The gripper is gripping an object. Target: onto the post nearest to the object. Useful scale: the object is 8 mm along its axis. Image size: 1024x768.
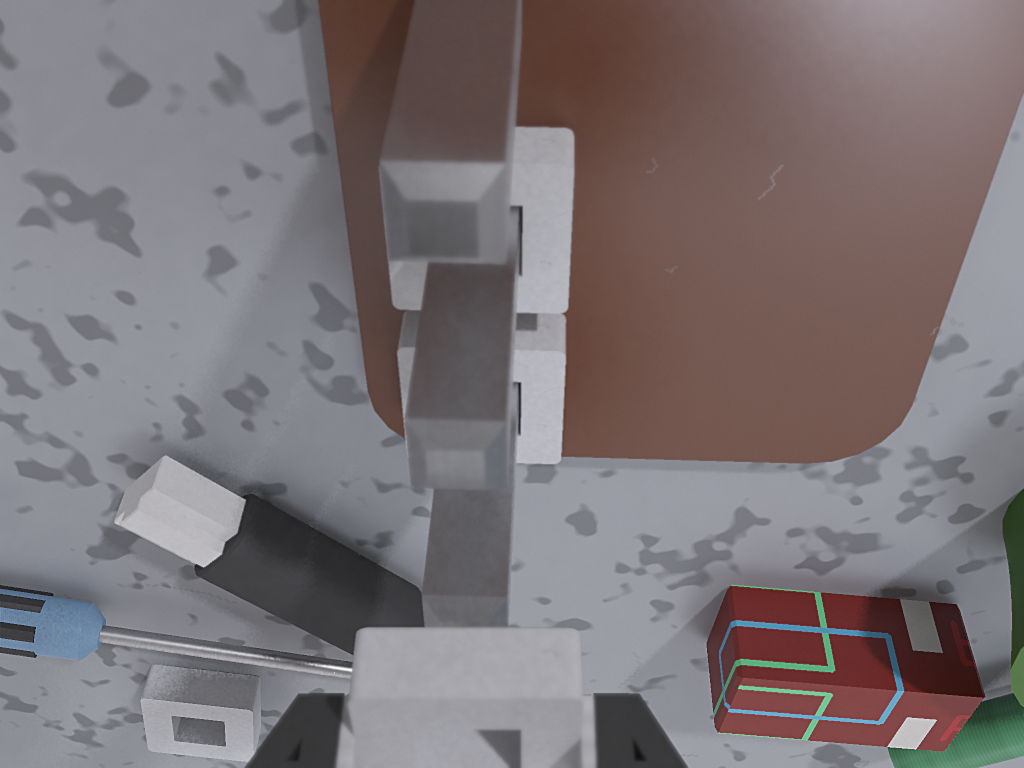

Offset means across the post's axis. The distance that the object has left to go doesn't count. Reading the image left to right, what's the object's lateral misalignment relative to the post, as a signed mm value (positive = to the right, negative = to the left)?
+1.0 mm
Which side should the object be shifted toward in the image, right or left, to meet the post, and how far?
Left, 1.0 mm
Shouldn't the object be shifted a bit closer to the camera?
No
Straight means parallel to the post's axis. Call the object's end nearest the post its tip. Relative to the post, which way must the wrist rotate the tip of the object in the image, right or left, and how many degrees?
Right, 2 degrees
